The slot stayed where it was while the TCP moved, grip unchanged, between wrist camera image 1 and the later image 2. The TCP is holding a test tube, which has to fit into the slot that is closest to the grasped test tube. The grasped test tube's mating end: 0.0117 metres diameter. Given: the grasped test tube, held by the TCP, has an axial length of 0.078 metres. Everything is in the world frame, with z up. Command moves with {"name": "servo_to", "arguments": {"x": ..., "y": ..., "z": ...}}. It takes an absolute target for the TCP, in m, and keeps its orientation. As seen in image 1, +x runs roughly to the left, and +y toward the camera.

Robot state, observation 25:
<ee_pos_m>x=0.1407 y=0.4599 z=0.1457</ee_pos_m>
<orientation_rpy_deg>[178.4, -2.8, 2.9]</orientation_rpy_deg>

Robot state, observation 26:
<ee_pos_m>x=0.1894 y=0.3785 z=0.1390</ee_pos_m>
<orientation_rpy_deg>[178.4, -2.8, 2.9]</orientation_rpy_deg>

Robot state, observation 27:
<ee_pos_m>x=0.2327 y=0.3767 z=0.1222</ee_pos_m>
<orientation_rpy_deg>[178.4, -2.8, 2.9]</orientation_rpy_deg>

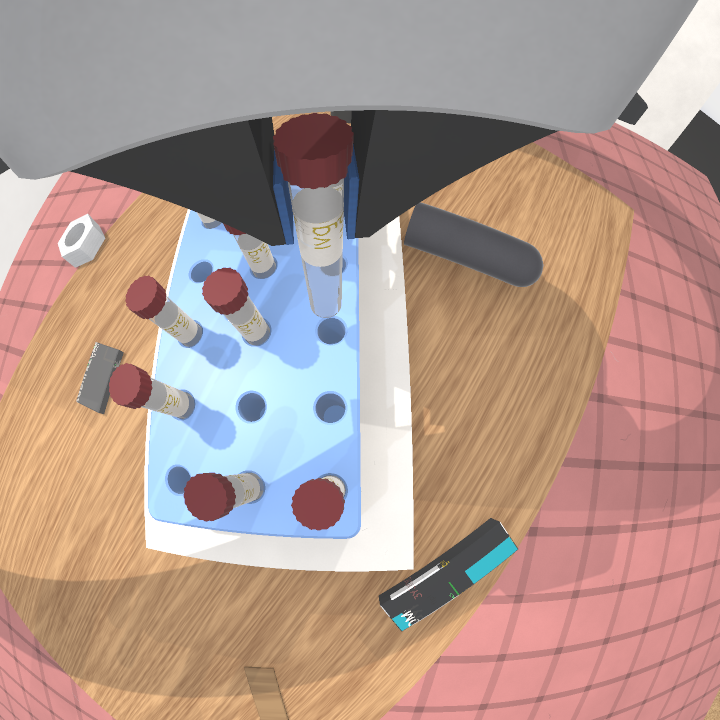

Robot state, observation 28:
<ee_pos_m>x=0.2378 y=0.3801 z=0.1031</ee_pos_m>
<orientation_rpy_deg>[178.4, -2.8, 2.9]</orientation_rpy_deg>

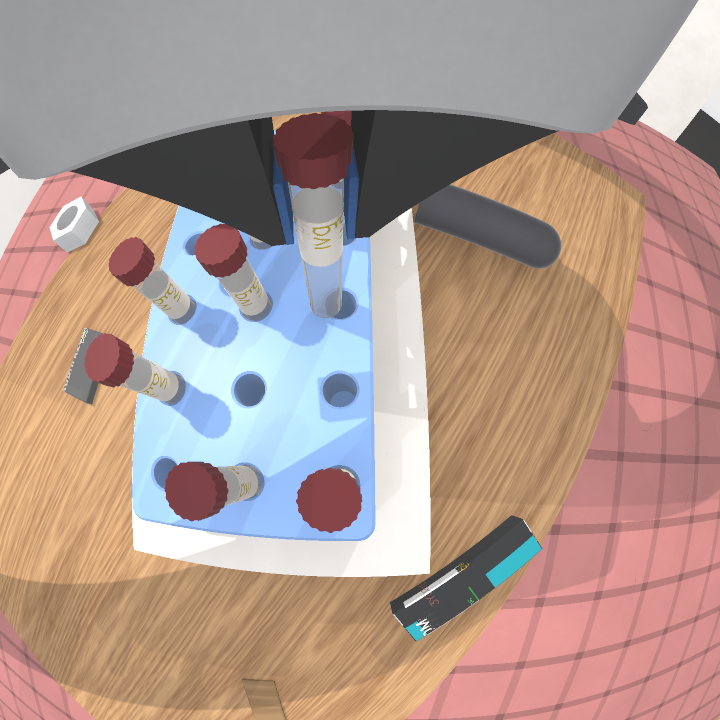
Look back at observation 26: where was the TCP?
x=0.1894 y=0.3785 z=0.1390
